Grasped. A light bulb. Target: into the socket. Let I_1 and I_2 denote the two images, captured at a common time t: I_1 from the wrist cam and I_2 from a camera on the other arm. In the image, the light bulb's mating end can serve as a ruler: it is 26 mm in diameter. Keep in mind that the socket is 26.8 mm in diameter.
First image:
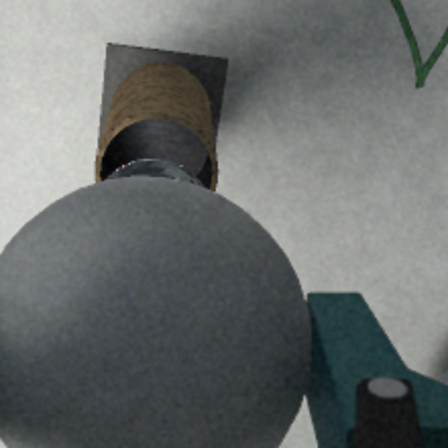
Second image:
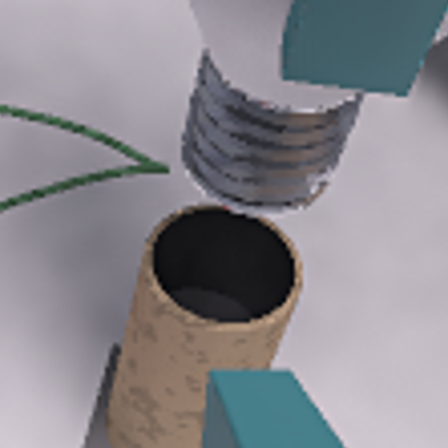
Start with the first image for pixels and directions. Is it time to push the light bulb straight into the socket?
Yes. It's lined up and straight, so guide it straight in.

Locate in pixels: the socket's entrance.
(156, 174)

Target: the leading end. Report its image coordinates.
(152, 215)

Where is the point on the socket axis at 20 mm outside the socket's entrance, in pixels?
(154, 202)

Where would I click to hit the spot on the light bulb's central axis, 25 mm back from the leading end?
(149, 262)

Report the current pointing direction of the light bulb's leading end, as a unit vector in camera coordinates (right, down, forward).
[0.00, -0.44, 0.90]

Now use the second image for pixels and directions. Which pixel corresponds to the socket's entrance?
(223, 264)

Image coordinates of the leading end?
(255, 161)

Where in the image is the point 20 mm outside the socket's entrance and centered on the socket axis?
(245, 193)

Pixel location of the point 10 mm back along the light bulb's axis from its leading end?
(268, 119)

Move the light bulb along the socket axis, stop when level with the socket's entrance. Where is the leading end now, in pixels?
(223, 264)

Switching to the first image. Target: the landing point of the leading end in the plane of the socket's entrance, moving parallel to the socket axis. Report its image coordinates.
(155, 173)
